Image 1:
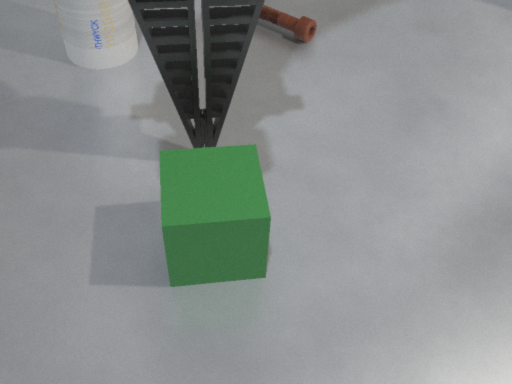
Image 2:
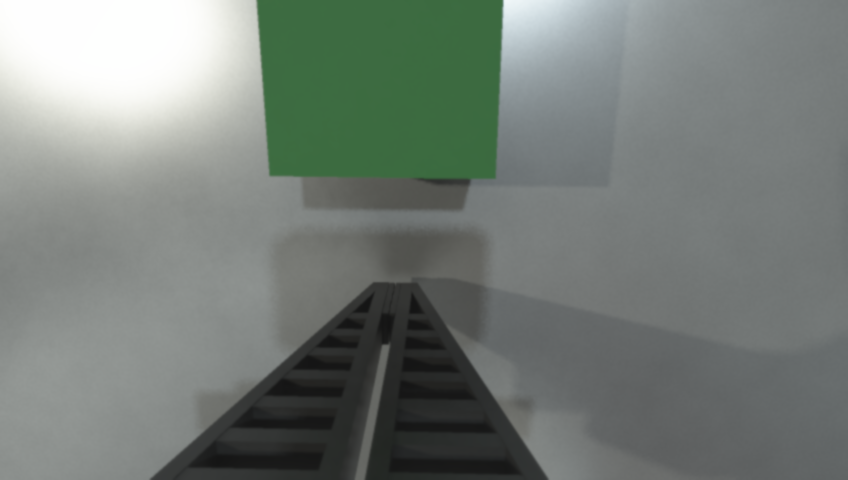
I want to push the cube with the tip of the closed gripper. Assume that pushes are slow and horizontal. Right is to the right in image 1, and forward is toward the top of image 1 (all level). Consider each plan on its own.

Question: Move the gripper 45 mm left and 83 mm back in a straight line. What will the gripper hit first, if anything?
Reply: The cube

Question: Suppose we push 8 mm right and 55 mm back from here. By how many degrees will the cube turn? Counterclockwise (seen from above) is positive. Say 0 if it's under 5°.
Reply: 0

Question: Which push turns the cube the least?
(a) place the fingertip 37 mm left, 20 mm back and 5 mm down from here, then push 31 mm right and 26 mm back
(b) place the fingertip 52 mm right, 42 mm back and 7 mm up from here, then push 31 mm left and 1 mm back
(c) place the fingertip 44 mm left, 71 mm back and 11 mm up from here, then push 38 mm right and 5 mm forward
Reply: (a)
